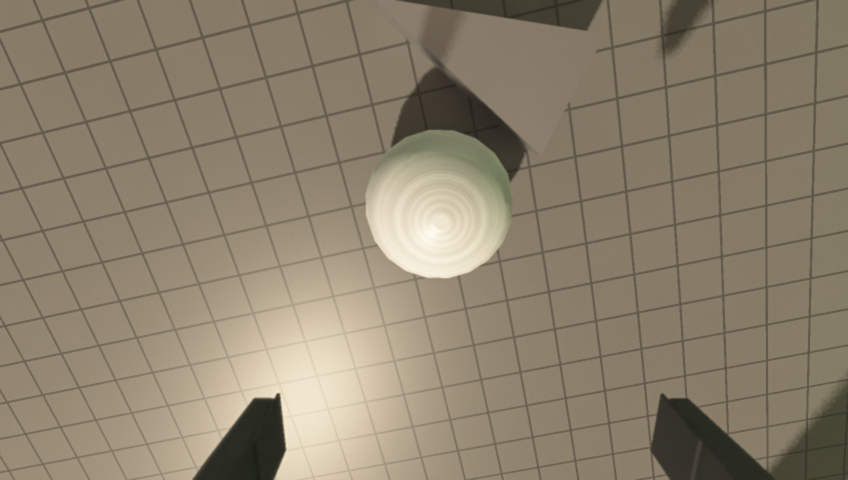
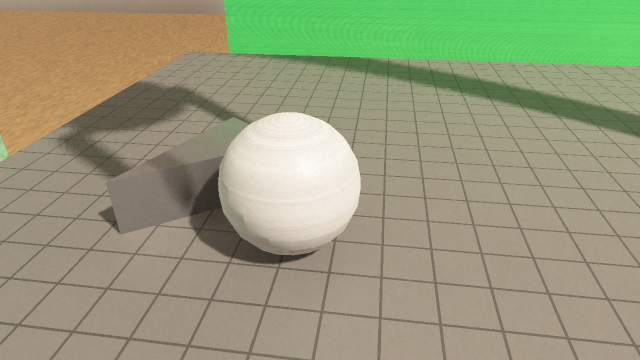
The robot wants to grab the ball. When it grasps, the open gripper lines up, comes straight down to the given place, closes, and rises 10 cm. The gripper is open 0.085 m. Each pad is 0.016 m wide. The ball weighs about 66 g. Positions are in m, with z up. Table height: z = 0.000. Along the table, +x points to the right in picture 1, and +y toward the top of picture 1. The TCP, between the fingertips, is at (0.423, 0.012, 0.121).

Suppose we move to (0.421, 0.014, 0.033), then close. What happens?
It slips out as the fingers close.

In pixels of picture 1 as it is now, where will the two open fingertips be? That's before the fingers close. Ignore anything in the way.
(341, 274) and (543, 274)

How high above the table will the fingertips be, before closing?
0.033 m
